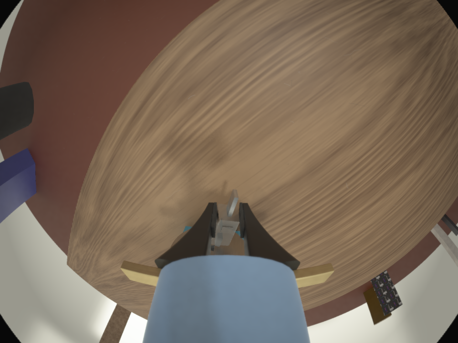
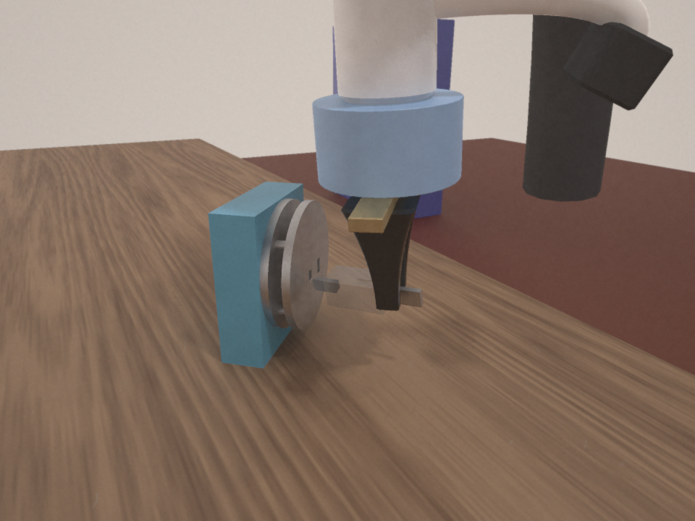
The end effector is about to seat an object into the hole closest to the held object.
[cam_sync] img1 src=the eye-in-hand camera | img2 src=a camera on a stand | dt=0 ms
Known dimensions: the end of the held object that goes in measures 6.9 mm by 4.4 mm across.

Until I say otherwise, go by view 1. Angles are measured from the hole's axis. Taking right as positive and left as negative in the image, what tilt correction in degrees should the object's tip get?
13°
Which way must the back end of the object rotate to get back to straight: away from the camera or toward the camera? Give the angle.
Away from the camera, 7°
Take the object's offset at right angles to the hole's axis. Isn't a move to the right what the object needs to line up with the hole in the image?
No
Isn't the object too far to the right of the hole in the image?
Yes
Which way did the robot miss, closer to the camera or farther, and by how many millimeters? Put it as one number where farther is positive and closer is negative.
+1 mm
